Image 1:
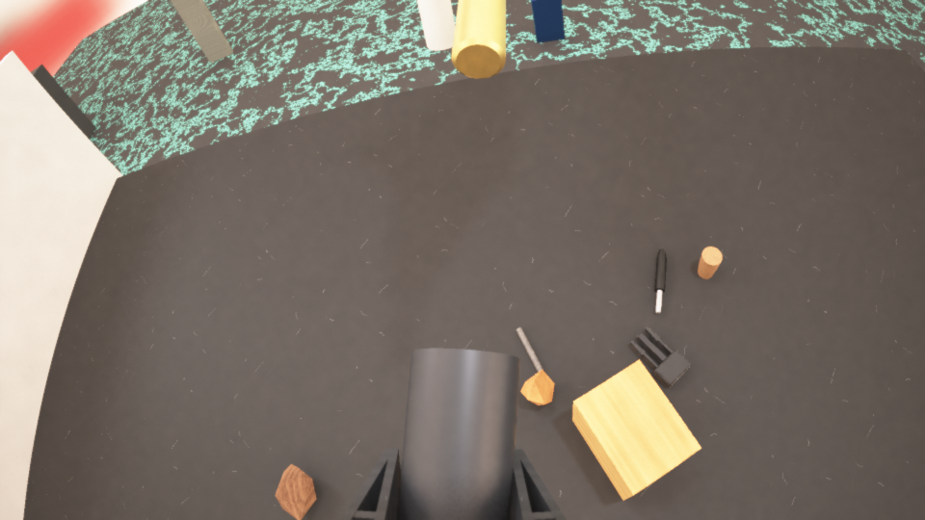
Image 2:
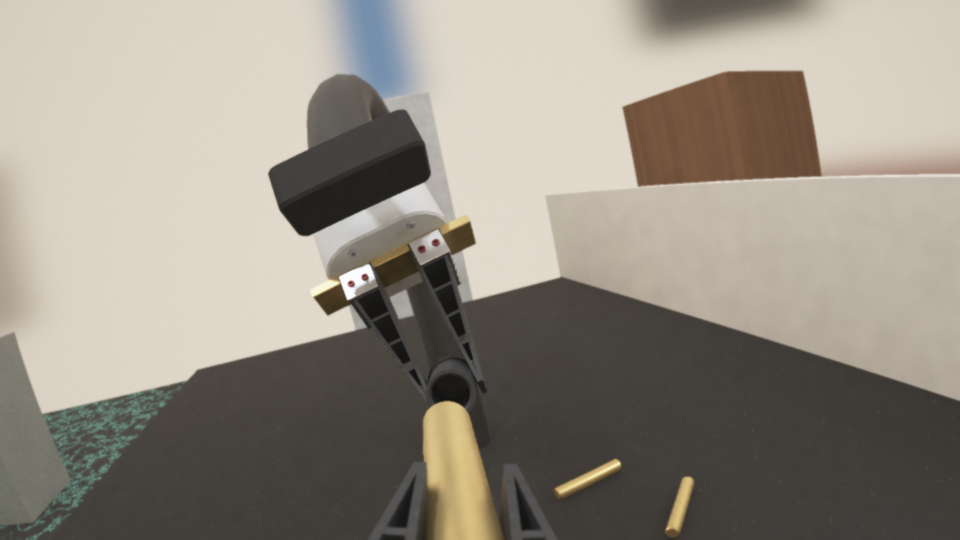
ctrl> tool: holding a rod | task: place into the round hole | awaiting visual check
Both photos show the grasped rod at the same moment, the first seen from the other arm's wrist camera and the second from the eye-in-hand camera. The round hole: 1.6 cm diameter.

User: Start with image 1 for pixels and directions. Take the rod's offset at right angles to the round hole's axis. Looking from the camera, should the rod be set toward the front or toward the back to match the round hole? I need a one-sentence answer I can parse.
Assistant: It should be set toward the back.

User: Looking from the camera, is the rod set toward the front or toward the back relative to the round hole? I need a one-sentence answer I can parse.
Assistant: It is set toward the front.

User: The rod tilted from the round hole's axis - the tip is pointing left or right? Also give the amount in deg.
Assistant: Right, 1 deg

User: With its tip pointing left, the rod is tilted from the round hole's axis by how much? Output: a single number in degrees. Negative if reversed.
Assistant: -1

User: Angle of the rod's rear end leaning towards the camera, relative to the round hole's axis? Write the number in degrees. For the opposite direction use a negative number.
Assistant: -9

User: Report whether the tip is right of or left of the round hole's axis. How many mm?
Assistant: Left, 2 mm

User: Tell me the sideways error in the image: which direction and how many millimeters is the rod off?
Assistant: Left, 2 mm
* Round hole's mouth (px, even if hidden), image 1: (465, 356)
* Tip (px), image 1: (478, 61)
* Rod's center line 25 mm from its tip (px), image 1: (482, 5)
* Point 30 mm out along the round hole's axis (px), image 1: (476, 212)
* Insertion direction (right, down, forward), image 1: [-0.08, 0.95, -0.30]
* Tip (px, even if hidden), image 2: (446, 422)
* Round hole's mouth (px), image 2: (450, 394)
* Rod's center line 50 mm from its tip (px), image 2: (460, 515)
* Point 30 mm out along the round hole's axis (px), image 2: (449, 409)
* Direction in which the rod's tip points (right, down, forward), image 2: [-0.11, -0.08, 0.99]
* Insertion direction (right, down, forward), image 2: [-0.03, 0.06, 1.00]
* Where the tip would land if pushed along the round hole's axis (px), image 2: (451, 384)
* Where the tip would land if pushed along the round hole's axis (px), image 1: (455, 353)
